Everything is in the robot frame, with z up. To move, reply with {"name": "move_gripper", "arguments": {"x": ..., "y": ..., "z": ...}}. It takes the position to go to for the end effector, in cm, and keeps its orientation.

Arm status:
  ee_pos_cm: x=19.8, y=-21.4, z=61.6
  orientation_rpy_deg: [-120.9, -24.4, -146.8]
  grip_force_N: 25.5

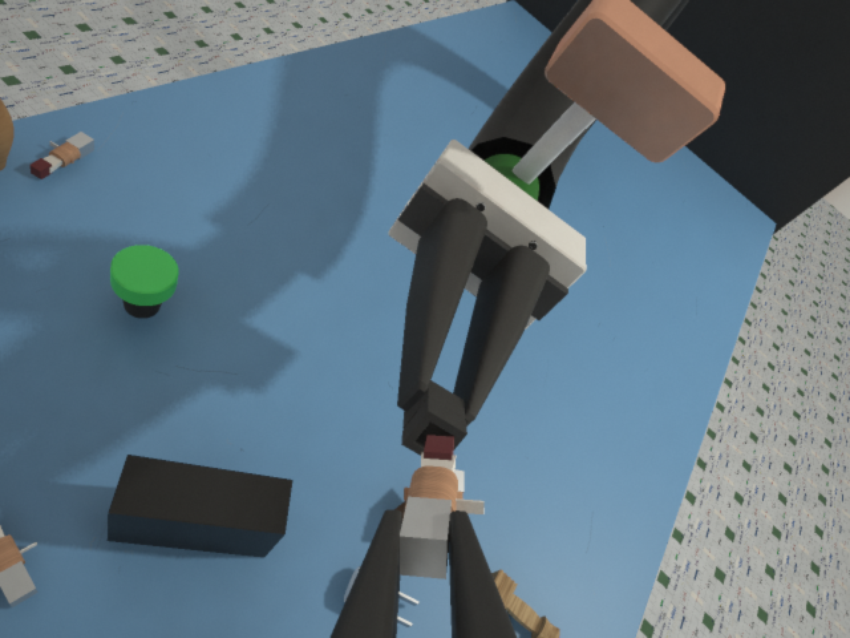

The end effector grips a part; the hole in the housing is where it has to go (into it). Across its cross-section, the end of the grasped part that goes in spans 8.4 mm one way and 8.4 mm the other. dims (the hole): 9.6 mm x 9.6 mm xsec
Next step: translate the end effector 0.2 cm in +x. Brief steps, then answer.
Now at x=19.8, y=-21.4, z=61.6
Move by x=0.2, y=0.0, z=0.0
x: 19.8 + 0.2 = 20.0
y: -21.4 + 0.0 = -21.4
z: 61.6 + 0.0 = 61.6
=> {"name": "move_gripper", "arguments": {"x": 20.0, "y": -21.4, "z": 61.6}}
